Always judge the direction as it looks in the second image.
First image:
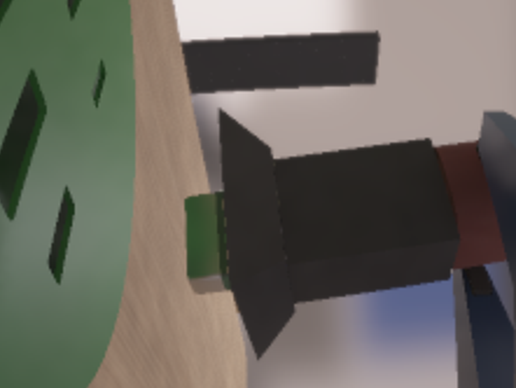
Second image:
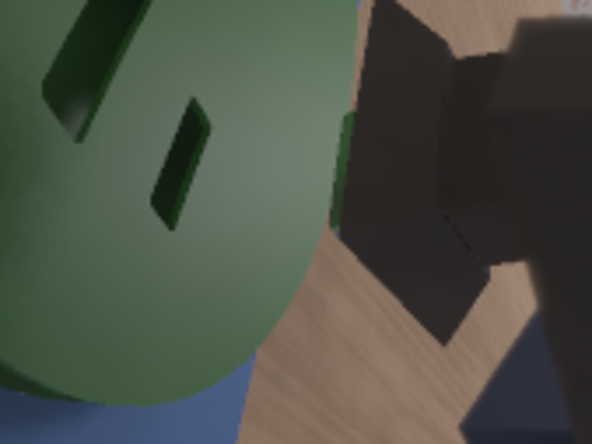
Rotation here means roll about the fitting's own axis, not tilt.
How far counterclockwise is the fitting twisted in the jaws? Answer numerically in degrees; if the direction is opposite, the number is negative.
17
